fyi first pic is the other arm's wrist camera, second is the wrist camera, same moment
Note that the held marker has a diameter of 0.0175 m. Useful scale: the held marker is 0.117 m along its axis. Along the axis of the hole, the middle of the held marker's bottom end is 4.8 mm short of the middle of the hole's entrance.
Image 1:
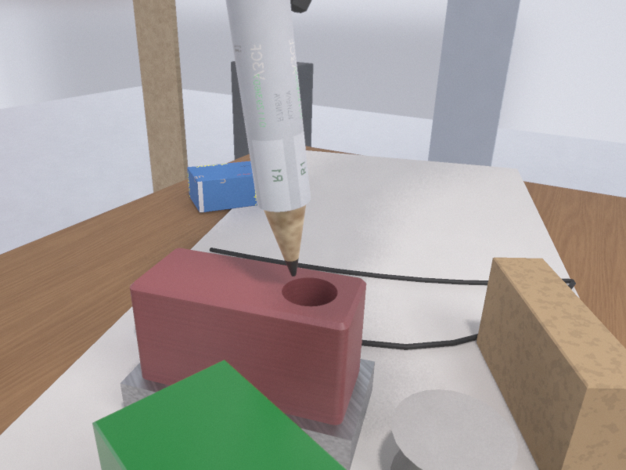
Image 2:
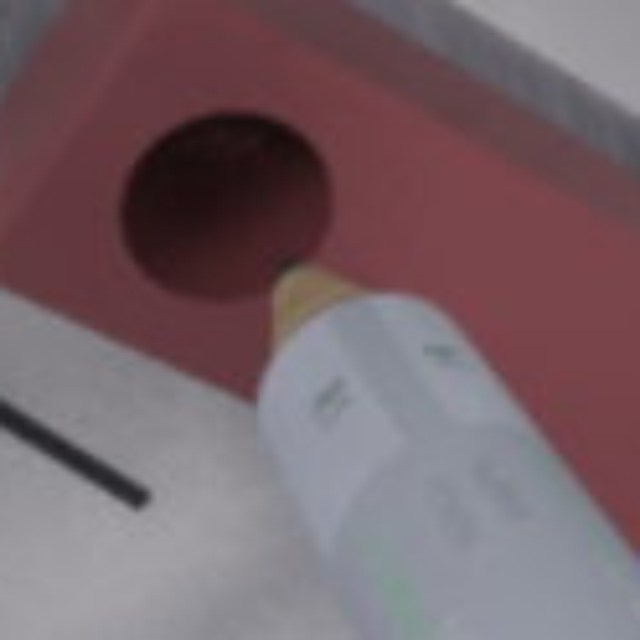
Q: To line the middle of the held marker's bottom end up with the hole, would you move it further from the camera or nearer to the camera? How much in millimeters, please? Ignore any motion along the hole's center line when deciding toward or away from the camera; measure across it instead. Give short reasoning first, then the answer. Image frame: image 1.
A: Image 1: leading end at (293,275), hole at (309,291)
Image 2: leading end at (285,263), hole at (229,208)
Let g be the gap along the axis, d the offset away from image 1's camera, and s the offset to the right in image 1
s ≈ -5.7 mm
In image 1 it looks 5.4 mm out along the axis: 0.86 g + 0.51 d + 0.01 s = 5.4
In image 2 it looks 6.4 mm out along the axis: 0.37 g + 0.83 d - 0.41 s = 6.4
Solving: g = 4.7 mm, d = 2.8 mm
Answer: nearer, 2.8 mm
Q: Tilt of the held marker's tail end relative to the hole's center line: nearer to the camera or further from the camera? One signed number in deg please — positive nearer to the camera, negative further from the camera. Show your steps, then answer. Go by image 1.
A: Leading end at (293,275)
50 mm back along its center line: (275,135)
If it were straight, that would be at (295,133)
The difference has a component of 1.3 px nearer to the camera
At about 0.77 px/mm, that's 1.3 / 0.77 = 1.7 mm
Its tail end leans asin(1.7 / 50) = 2° that way, so its leading end points further from the camera
Answer: 2
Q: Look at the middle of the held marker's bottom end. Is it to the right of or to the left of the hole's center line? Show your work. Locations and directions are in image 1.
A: Leading end at (293,275), hole at (309,291)
Gap along the axis ≈ 4.8 mm
Pushed straight in, it lands at (293,287)
Its miss has a component of 16.3 px to the left
Scale that way ≈ 2.85 px/mm
Offset = 16.3 / 2.85 = 5.7 mm
Answer: left
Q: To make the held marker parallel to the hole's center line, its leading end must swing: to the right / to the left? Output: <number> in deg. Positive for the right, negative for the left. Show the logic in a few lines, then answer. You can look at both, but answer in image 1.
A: Leading end at (293,275)
50 mm back along its center line: (275,135)
If it were straight, that would be at (295,133)
The difference has a component of 19.8 px to the left
At about 3.25 px/mm, that's 19.8 / 3.25 = 6.1 mm
Its tail end leans asin(6.1 / 50) = 7° that way, so its leading end points to the right
Answer: -7
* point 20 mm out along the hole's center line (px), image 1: (311,239)
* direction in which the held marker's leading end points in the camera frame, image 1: [0.09, 0.89, 0.44]
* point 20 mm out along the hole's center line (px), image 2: (246,292)
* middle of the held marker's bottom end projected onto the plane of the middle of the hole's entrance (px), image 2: (280,244)
